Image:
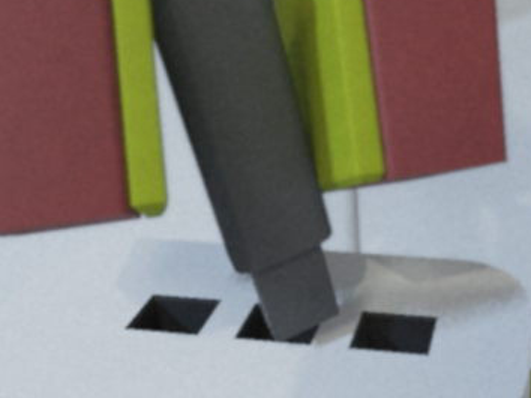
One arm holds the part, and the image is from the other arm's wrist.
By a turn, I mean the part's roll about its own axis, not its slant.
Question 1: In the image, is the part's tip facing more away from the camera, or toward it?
Away

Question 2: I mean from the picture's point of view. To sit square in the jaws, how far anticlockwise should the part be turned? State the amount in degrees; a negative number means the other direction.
-6

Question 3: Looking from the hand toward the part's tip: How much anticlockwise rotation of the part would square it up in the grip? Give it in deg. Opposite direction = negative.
-6
